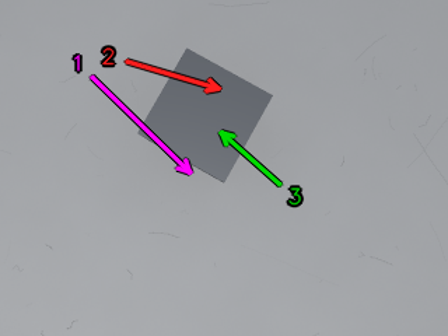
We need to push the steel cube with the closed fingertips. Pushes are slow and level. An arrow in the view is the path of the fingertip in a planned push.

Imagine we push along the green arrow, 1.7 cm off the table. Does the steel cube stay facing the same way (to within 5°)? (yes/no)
yes
